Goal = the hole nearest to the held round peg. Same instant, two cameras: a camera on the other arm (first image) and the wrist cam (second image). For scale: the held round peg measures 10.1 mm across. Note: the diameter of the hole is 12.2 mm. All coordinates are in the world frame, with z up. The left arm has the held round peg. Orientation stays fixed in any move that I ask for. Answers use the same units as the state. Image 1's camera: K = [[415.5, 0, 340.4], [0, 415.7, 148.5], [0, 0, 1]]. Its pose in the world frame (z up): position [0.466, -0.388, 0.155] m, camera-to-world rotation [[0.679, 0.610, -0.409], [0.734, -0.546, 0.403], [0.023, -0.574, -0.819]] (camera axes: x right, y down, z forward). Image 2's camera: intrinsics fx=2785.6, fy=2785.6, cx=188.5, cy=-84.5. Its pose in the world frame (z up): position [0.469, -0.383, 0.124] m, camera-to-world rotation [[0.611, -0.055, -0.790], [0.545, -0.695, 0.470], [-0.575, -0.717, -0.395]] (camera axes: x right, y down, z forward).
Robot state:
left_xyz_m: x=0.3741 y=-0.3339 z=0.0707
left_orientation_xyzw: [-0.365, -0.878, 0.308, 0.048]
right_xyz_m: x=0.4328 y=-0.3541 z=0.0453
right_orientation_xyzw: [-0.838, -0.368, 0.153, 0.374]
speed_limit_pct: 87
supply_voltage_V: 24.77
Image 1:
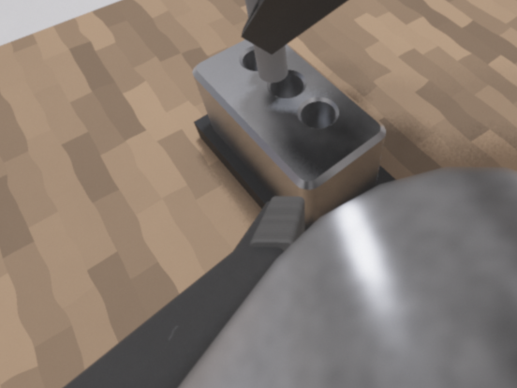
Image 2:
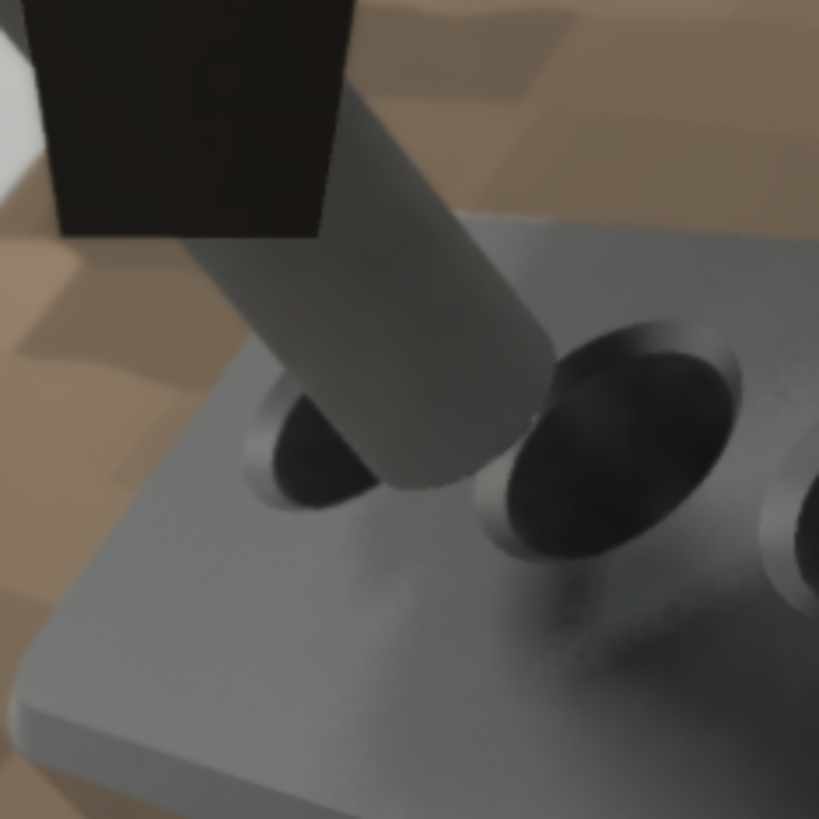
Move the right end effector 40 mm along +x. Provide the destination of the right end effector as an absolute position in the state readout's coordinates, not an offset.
x=0.4728 y=-0.3541 z=0.0453

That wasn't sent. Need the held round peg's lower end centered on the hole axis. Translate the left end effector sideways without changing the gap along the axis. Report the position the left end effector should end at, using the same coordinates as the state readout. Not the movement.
x=0.3760 y=-0.3302 z=0.0707

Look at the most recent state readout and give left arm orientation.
[-0.365, -0.878, 0.308, 0.048]
